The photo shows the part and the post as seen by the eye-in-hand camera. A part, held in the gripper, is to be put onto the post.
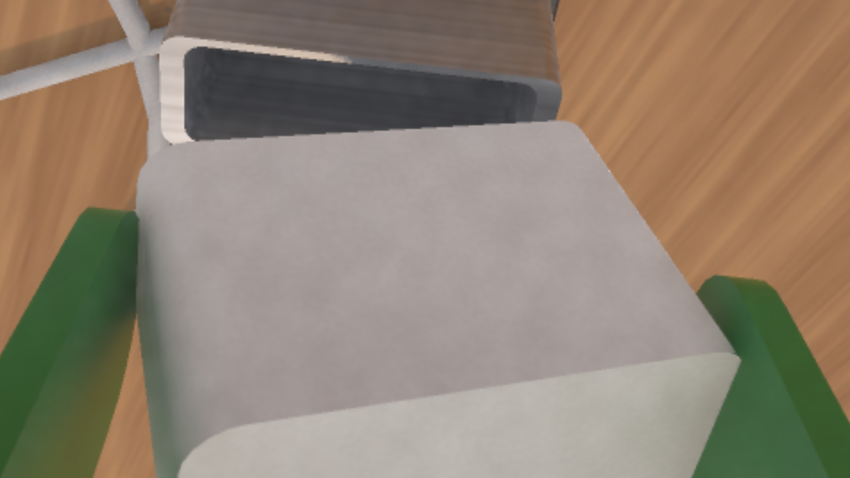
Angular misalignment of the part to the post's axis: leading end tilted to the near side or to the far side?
Far side
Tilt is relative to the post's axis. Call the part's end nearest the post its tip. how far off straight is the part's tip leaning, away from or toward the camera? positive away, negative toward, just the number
+5°
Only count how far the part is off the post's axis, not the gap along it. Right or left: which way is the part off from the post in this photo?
It's off to the right.
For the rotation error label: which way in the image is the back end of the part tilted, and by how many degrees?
Right, 19°
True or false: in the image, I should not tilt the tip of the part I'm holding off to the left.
True
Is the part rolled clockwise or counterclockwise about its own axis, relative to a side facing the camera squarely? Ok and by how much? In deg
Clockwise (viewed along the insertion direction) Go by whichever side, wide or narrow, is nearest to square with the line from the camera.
Clockwise, 25°
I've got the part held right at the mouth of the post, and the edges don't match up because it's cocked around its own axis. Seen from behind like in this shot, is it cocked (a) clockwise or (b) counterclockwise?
a
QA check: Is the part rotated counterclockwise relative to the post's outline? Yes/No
No
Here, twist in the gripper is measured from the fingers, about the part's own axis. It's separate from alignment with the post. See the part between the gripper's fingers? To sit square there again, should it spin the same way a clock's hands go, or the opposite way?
It should spin the opposite way to a clock's hands, by 3°.
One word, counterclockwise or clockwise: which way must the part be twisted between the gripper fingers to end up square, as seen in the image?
counterclockwise
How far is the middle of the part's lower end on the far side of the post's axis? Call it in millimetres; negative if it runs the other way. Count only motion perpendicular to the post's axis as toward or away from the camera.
3.5
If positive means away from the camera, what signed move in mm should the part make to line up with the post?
-3.5 mm
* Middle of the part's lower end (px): (368, 206)
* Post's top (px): (357, 114)
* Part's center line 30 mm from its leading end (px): (456, 427)
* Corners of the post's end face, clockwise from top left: (158, 34), (566, 81), (537, 186), (161, 144)
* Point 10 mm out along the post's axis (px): (350, 173)
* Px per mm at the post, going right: 8.1
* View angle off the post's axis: 43°
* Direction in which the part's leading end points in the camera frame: [-0.30, -0.52, 0.80]
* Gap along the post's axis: 11.5 mm
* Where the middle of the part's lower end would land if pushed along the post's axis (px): (374, 136)
